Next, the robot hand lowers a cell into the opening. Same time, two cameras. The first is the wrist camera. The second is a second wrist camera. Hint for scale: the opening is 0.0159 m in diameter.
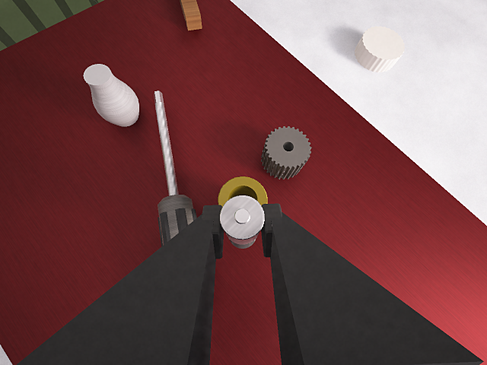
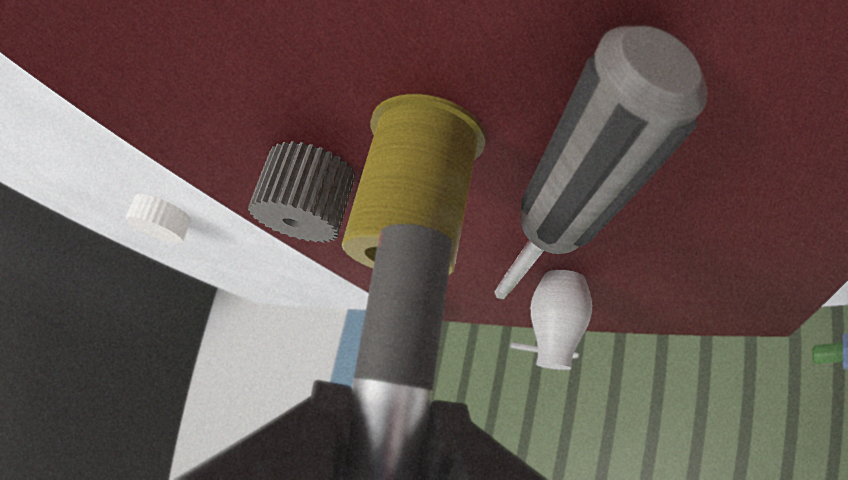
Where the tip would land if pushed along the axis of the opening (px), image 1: (242, 234)
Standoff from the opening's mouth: 1 mm
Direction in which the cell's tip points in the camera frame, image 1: [-0.02, 0.29, 0.96]

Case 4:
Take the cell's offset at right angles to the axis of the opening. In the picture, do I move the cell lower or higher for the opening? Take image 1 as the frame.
Move it higher in the picture.

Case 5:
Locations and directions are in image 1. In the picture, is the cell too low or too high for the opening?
It's too low in the picture.
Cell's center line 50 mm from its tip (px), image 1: (242, 216)

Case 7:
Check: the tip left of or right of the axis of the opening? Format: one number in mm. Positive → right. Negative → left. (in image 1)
0
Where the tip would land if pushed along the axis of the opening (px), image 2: (417, 235)
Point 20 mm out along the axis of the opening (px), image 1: (245, 188)
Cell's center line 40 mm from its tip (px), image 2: (383, 446)
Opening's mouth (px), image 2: (397, 259)
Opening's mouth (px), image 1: (243, 199)
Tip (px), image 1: (242, 234)
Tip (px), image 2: (416, 237)
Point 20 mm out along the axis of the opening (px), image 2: (377, 343)
